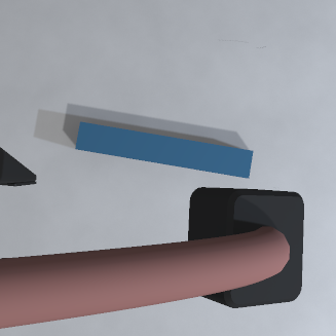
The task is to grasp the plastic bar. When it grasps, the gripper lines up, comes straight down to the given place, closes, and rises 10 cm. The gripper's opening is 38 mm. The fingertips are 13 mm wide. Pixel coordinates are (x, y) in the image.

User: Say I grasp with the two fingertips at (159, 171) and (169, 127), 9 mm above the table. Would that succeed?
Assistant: Yes
